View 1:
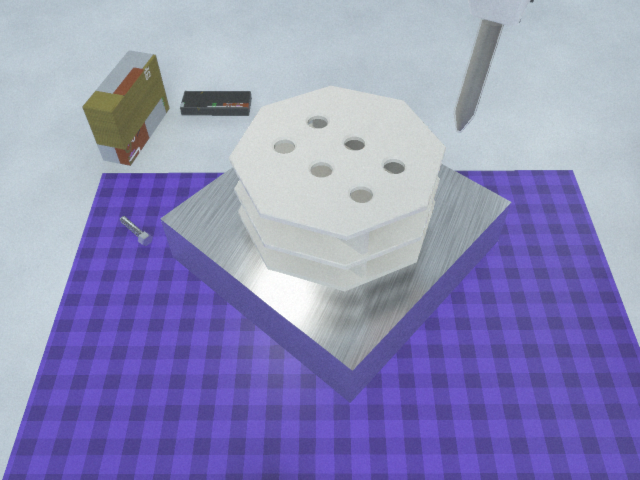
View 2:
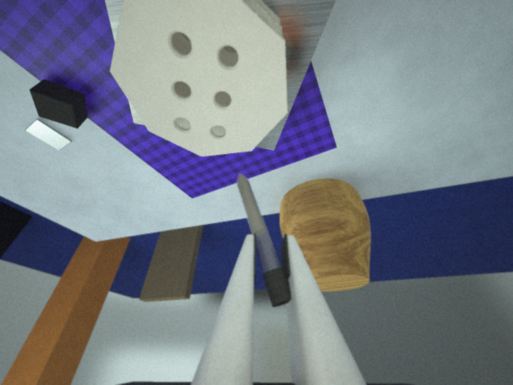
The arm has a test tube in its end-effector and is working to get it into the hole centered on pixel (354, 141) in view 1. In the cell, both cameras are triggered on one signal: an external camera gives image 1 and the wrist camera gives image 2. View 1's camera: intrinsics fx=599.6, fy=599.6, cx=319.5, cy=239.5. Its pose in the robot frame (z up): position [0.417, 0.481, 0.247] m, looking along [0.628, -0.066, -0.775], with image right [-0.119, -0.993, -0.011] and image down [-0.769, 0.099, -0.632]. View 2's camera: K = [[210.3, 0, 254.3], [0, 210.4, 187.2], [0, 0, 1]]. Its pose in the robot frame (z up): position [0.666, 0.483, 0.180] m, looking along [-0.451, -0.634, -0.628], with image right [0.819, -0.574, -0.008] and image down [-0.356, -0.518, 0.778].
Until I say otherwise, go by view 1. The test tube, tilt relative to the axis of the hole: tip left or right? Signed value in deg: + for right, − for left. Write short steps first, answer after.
Tip at (458, 131)
30 mm back along its center line: (480, 60)
If it were straight, that would be at (472, 68)
The difference has a component of 9.0 px right
At about 2.73 px/mm, that's 9.0 / 2.73 = 3.3 mm
Its rear end leans asin(3.3 / 30) = 6° that way, so its tip points left
Final answer: -6
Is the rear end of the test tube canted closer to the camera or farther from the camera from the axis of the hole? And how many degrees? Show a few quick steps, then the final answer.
Tip at (458, 131)
30 mm back along its center line: (480, 60)
If it were straight, that would be at (472, 68)
The difference has a component of 12.8 px farther from the camera
At about 1.56 px/mm, that's 12.8 / 1.56 = 8.2 mm
Its rear end leans asin(8.2 / 30) = 16° that way, so its tip points closer to the camera
Final answer: 16 degrees farther
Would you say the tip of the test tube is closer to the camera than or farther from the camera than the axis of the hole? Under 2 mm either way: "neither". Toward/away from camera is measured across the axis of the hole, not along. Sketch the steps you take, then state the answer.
View 1: tip at (458, 131), hole at (354, 141)
View 2: tip at (239, 174), hole at (222, 100)
Let g be the gap along the axis, d the offset away from view 1's camera, and s the offset to the right in view 1
s ≈ 42.9 mm
In view 1 it looks 5.5 mm out along the axis: 0.75 g + 0.66 d - 0.07 s = 5.5
In view 2 it looks 41.4 mm out along the axis: 0.5 g - 0.5 d + 0.71 s = 41.4
Solving: g = 16.3 mm, d = -5.6 mm
Final answer: closer
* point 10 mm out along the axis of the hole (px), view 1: (355, 124)
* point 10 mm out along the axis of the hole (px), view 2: (220, 110)
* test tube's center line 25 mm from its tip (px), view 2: (250, 204)
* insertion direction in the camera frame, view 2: [0.01, -0.78, 0.63]
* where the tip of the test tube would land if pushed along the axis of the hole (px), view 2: (241, 157)
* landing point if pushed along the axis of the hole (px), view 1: (452, 161)
